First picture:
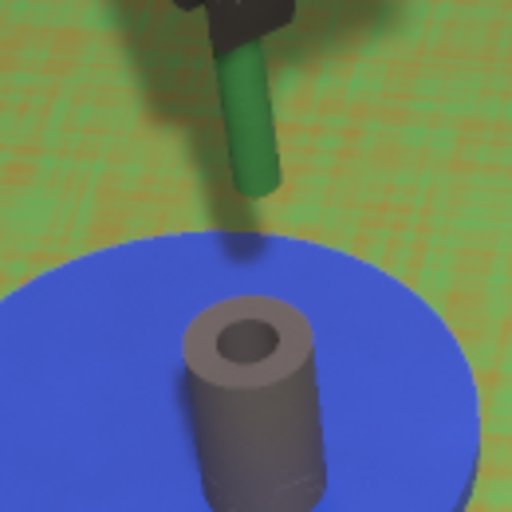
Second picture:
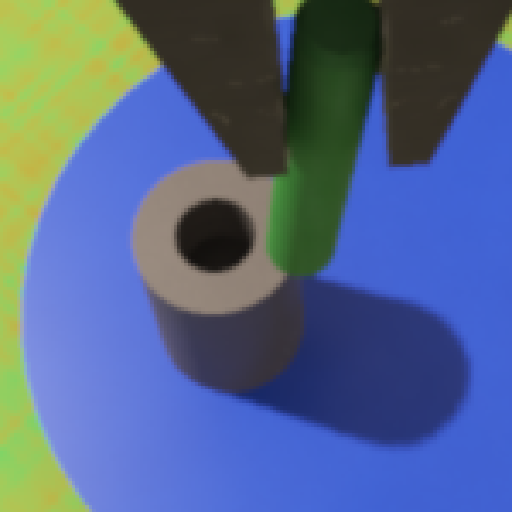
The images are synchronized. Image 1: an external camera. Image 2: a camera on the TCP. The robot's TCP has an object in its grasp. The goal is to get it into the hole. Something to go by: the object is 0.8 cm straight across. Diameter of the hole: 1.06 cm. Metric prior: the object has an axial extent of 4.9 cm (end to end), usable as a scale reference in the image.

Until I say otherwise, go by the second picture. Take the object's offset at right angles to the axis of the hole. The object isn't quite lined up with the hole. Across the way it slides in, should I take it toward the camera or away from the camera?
away
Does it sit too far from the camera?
No.
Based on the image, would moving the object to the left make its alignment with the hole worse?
No
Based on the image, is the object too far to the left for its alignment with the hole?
No
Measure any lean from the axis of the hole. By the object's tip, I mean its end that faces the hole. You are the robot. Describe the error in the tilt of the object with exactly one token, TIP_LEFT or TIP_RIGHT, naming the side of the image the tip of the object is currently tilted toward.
TIP_LEFT
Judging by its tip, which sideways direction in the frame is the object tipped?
Left
